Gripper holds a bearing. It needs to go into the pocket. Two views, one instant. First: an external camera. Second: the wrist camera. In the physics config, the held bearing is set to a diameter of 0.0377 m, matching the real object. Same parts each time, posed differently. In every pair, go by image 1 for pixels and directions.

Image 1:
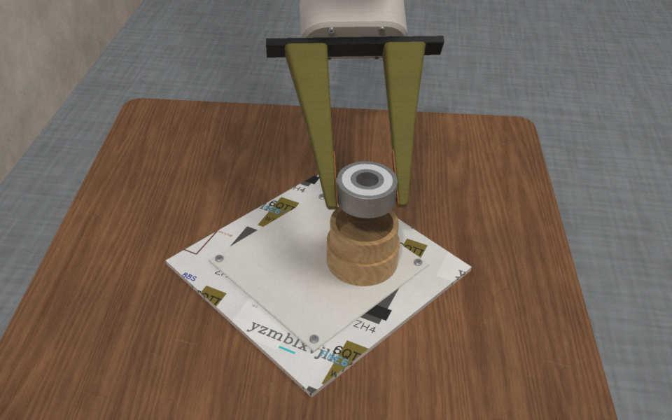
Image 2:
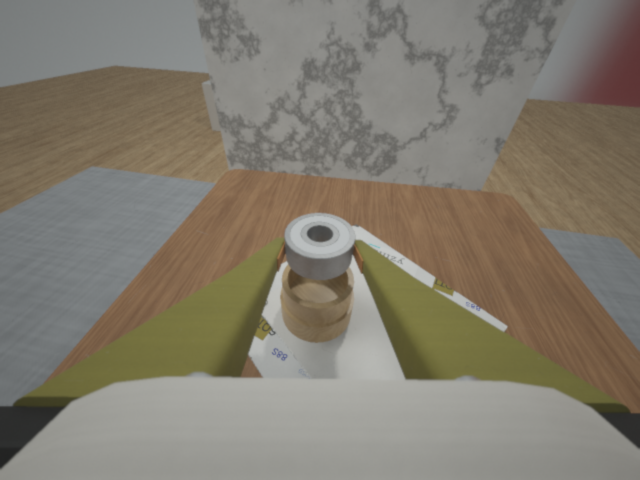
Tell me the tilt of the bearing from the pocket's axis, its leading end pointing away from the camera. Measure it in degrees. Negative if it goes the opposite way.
0.0

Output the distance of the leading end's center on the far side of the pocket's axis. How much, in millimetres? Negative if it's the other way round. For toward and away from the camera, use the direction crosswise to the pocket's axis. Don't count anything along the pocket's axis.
0

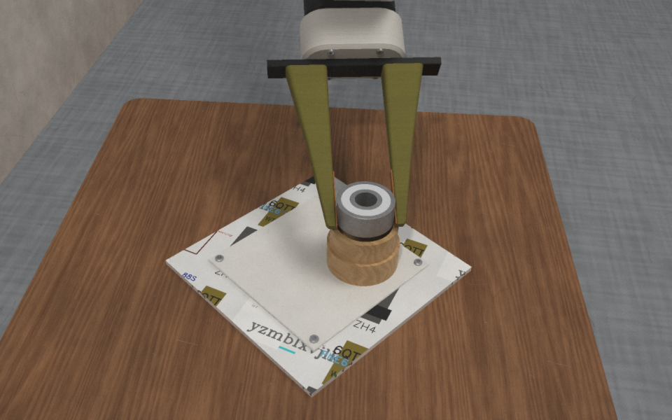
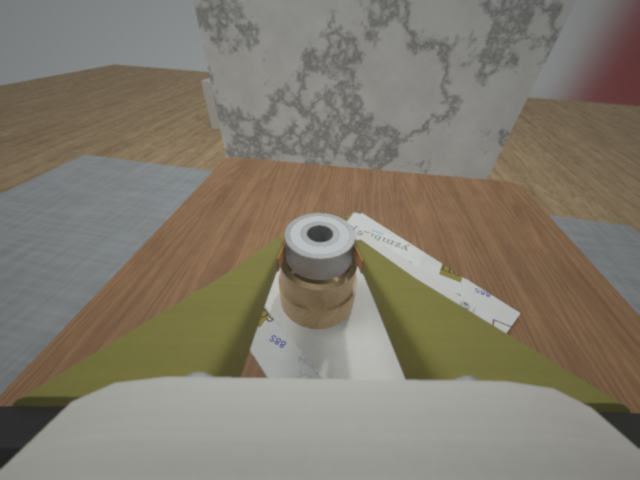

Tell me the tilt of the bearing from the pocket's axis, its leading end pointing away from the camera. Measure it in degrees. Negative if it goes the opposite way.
-0.1

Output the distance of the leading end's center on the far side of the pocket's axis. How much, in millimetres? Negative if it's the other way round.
0

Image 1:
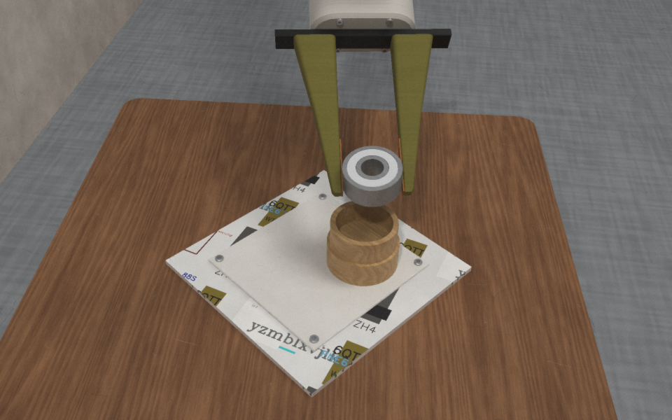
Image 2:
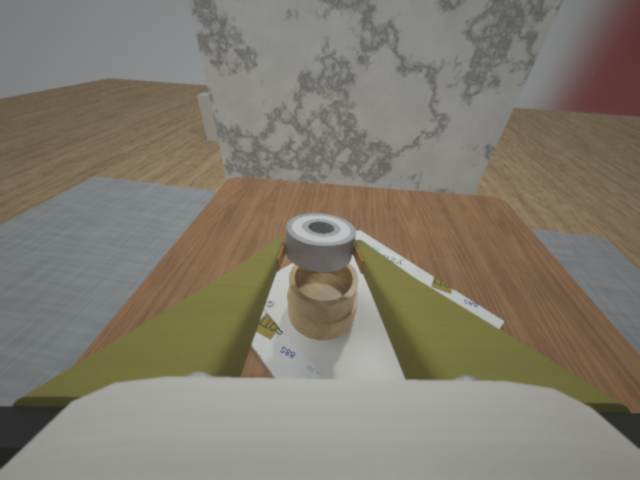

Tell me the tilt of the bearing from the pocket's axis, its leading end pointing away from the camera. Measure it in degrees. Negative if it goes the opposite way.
10.3

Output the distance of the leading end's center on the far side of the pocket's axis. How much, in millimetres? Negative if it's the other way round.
6

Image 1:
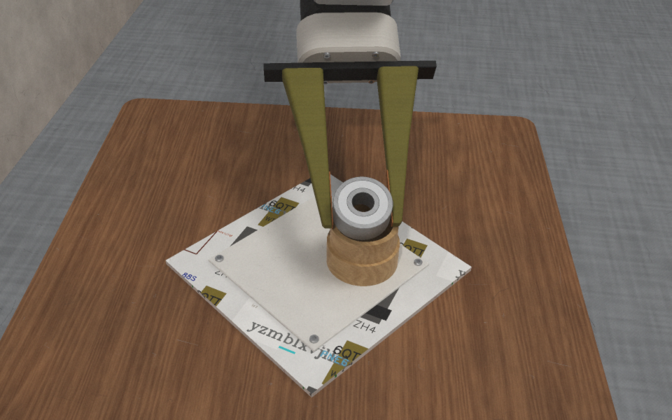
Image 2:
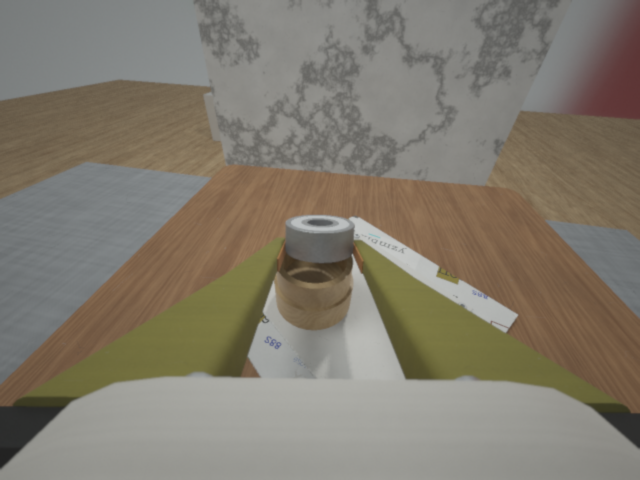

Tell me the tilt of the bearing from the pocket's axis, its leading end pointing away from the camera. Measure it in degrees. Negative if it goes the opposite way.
20.3

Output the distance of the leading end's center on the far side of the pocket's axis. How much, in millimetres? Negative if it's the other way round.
0

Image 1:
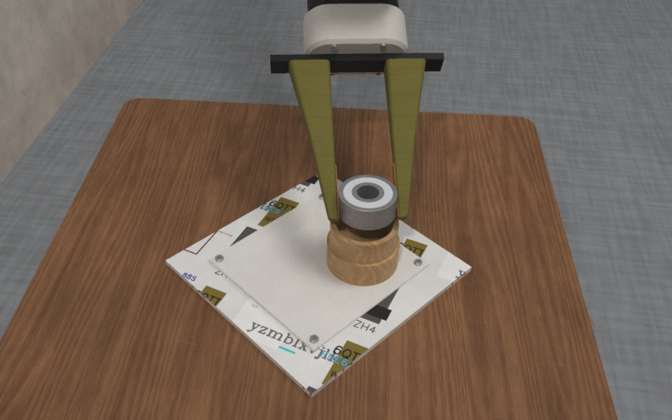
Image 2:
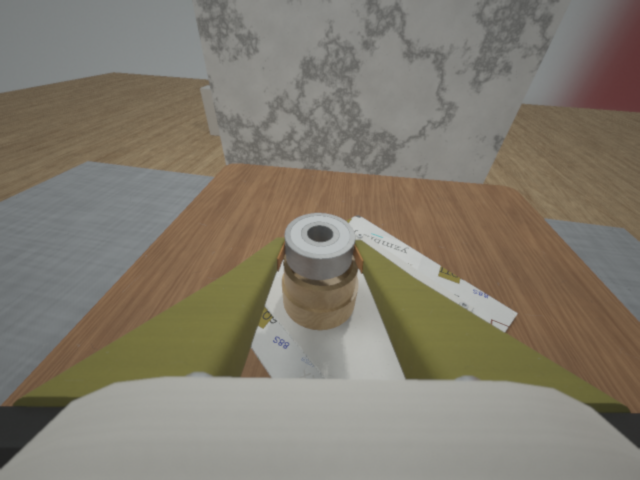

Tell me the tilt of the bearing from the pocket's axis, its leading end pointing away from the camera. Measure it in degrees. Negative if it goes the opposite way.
-1.1

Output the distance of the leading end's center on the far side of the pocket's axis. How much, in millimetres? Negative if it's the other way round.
2
